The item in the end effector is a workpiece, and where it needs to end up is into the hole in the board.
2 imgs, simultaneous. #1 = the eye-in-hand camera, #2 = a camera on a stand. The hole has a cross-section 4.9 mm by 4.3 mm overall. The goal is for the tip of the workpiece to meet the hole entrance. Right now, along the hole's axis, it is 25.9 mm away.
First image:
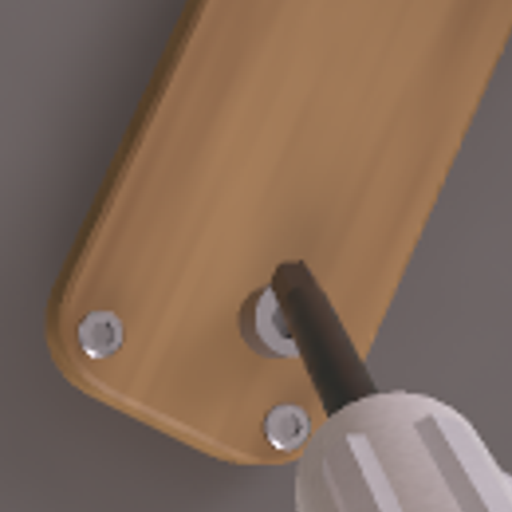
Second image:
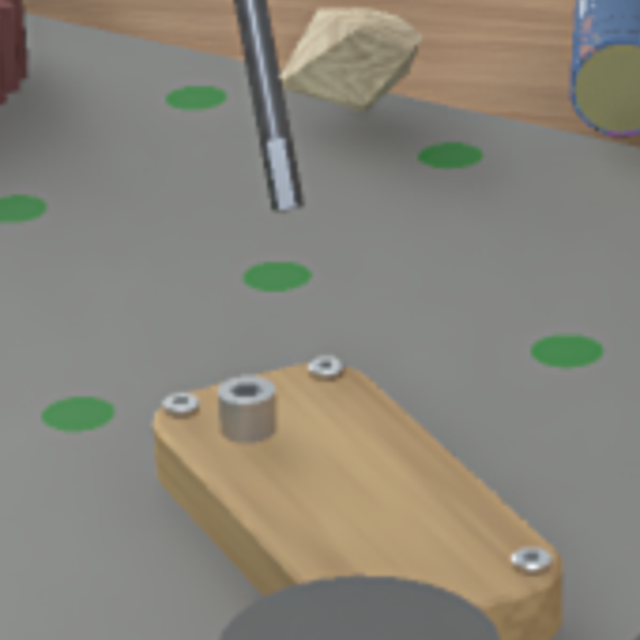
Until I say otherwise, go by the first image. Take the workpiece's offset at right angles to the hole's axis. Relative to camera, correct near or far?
Far

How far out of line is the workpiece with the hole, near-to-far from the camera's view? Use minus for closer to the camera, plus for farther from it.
-7.8 mm

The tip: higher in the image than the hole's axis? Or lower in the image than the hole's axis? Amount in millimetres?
Higher, 3.8 mm

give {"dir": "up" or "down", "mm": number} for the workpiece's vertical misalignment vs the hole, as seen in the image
{"dir": "up", "mm": 3.8}

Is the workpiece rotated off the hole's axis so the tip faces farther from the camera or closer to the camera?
Farther

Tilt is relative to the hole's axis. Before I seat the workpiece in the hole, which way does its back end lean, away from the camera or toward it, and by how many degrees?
Toward the camera, by 14 degrees.

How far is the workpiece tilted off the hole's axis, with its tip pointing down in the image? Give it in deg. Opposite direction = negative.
-17

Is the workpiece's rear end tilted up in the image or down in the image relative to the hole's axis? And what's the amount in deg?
Down, 17 degrees
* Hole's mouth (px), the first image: (292, 318)
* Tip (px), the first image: (292, 280)
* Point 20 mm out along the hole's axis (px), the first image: (353, 307)
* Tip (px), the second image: (288, 209)
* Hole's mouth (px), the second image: (246, 390)
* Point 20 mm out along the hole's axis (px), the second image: (240, 264)
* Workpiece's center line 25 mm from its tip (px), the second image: (256, 32)
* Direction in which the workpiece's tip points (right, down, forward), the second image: [0.19, 0.95, 0.24]
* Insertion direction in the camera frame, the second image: [0.06, 0.82, 0.57]
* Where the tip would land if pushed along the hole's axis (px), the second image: (294, 371)
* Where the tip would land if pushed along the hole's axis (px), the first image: (218, 297)
